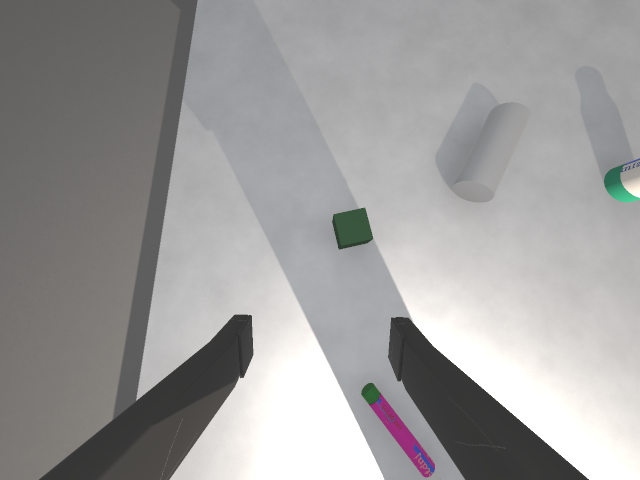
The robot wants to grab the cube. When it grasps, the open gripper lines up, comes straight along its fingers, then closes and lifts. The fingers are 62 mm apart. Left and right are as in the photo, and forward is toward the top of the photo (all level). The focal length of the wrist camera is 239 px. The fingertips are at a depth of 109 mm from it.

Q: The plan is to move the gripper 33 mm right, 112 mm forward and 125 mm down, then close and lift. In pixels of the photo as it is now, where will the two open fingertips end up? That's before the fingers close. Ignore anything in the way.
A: (322, 193) and (382, 194)

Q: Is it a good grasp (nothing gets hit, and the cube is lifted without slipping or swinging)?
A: No
